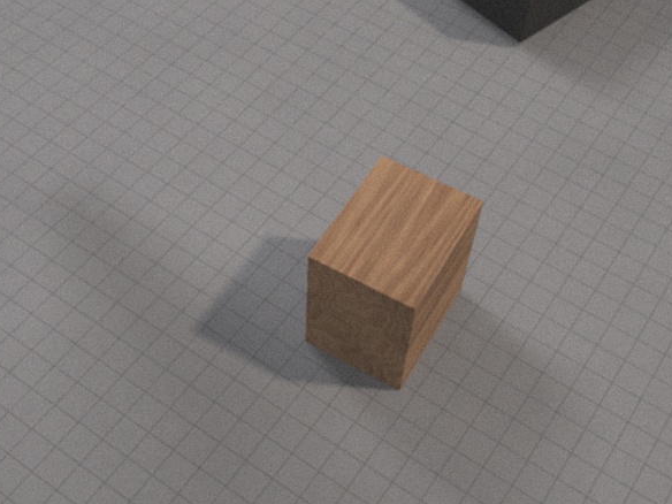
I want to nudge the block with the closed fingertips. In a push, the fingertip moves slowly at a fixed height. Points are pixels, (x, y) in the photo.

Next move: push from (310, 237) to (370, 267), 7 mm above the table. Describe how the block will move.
It slides, and turns clockwise by about 20° (seen from above).
